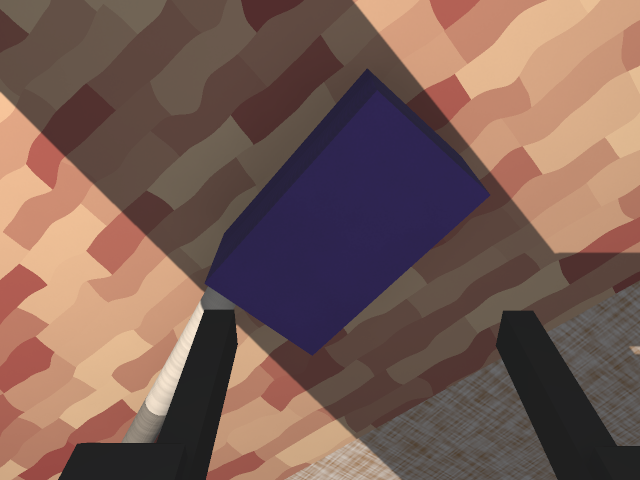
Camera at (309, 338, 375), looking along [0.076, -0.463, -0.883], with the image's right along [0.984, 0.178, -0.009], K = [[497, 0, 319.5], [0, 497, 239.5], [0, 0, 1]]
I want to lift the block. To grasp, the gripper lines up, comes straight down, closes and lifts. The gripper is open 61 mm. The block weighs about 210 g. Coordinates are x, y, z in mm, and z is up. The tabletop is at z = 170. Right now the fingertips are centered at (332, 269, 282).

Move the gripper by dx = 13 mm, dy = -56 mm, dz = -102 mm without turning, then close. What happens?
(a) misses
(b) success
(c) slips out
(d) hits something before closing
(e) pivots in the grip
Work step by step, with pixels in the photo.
Open fingertips: (287, 286) and (417, 286)
Their height above the table: 9 mm
Way in: a finger hits the block at (278, 332).
Answer: d
